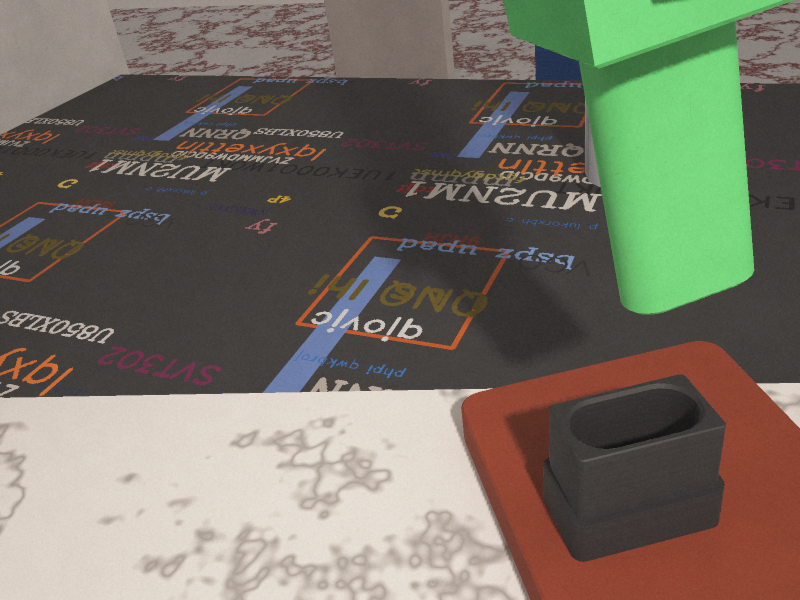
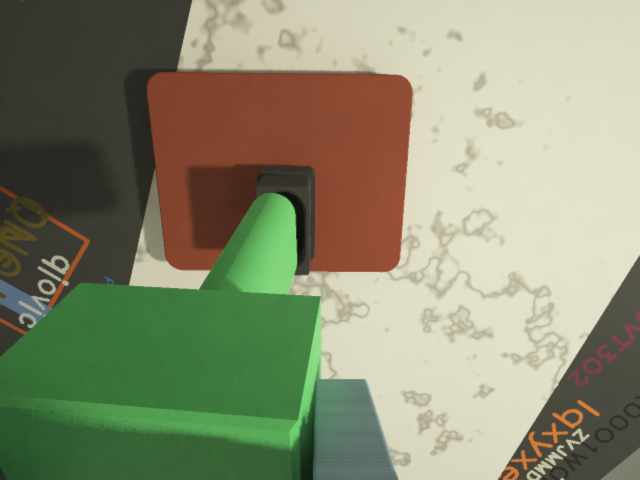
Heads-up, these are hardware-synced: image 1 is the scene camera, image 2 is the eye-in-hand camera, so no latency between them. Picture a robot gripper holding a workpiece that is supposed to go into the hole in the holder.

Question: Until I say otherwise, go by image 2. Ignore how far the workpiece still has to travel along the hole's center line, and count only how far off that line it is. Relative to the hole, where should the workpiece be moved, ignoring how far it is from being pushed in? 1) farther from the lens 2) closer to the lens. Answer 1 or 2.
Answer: 1
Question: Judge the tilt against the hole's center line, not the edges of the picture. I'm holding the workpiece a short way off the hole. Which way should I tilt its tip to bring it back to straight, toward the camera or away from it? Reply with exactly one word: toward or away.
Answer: away
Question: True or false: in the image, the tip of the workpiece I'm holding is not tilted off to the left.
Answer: True
